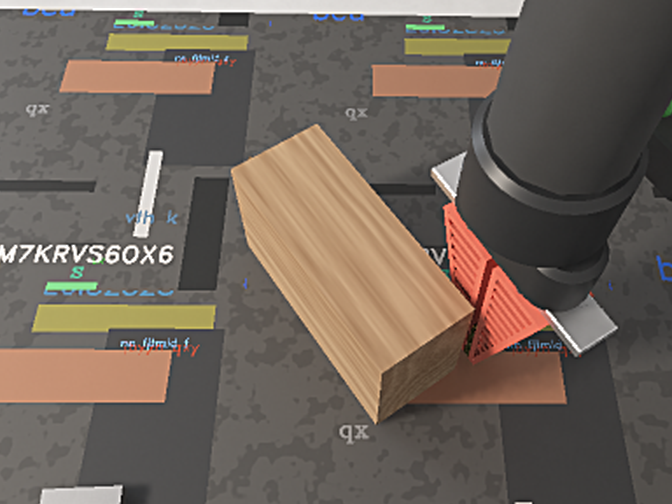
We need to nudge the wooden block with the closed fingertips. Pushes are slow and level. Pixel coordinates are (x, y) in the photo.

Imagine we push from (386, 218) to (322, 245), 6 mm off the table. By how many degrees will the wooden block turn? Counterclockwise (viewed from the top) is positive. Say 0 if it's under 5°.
22
